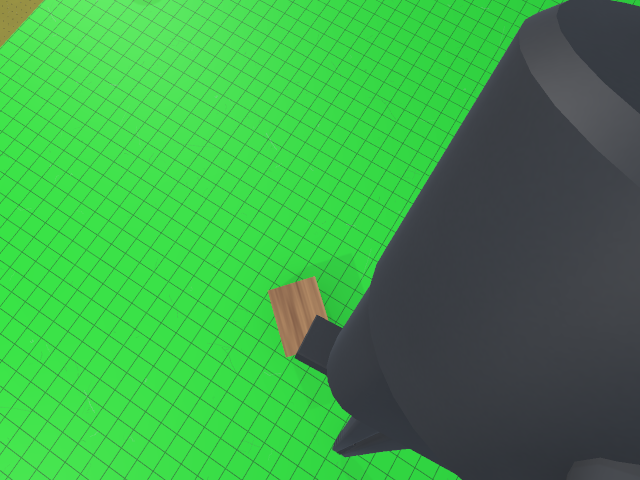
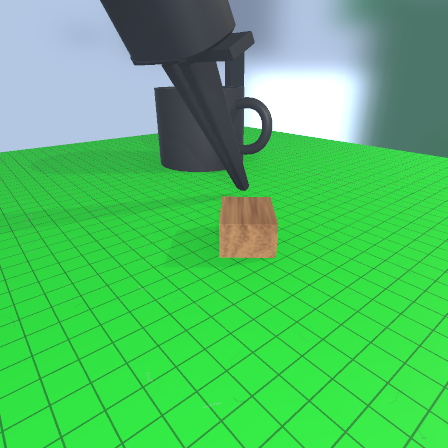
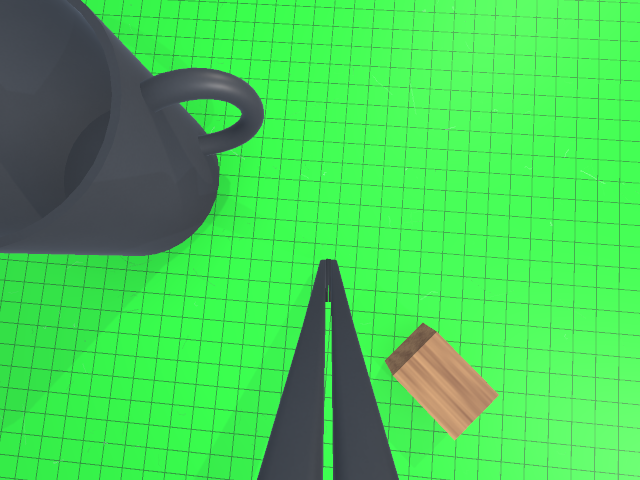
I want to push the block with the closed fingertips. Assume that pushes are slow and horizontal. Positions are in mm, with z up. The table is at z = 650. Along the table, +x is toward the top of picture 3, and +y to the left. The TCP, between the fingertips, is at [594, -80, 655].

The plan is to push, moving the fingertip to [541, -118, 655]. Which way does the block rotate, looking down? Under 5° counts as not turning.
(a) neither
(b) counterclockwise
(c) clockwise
b

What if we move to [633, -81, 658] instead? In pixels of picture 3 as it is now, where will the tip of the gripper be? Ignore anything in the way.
[329, 191]

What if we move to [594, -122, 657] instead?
[408, 263]

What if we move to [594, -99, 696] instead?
[375, 264]

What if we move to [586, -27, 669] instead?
[218, 281]
